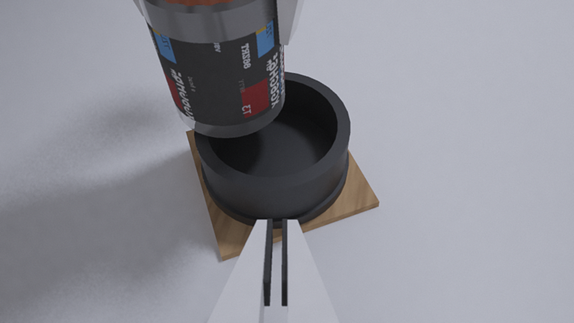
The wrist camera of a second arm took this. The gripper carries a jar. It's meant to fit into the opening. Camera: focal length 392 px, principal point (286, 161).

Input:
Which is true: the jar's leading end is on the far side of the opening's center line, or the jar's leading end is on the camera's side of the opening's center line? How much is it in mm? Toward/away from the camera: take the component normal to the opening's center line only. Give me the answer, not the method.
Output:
far side, 18.3 mm

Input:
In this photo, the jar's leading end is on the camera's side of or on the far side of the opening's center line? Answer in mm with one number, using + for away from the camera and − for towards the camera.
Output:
18.3

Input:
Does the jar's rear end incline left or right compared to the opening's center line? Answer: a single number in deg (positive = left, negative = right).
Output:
-1

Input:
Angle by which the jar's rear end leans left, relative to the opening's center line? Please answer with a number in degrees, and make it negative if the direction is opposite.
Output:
-1
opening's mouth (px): (272, 123)
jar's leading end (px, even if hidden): (231, 98)
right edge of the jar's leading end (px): (280, 93)
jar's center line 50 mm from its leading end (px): (216, 14)
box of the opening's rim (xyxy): [207, 78, 337, 177]
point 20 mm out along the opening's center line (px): (270, 94)
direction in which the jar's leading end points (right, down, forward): [0.01, 0.59, 0.81]
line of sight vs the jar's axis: 46 degrees
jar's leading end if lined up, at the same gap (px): (272, 119)
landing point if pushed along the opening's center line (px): (231, 102)
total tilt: 1 degree
